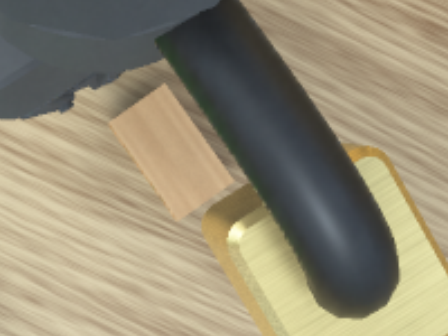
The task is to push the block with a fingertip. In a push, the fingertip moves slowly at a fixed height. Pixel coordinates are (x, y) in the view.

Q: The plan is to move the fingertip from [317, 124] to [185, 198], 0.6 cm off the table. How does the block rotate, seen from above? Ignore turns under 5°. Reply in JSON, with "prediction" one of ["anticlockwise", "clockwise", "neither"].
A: {"prediction": "clockwise"}

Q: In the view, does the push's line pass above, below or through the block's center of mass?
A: Below it

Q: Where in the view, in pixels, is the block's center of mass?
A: [170, 153]
